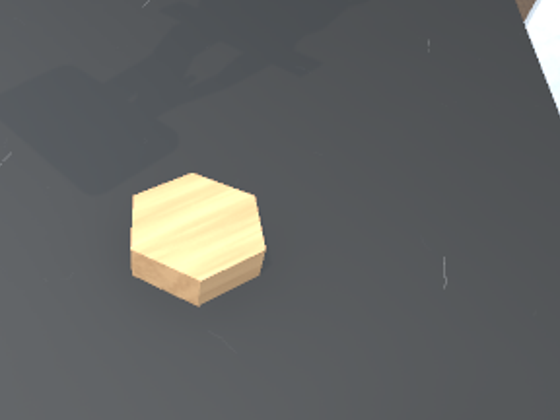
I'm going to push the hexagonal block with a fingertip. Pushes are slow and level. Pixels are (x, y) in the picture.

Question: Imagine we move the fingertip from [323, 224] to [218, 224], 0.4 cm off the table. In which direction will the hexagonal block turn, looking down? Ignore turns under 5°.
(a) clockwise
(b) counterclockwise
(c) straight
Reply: b
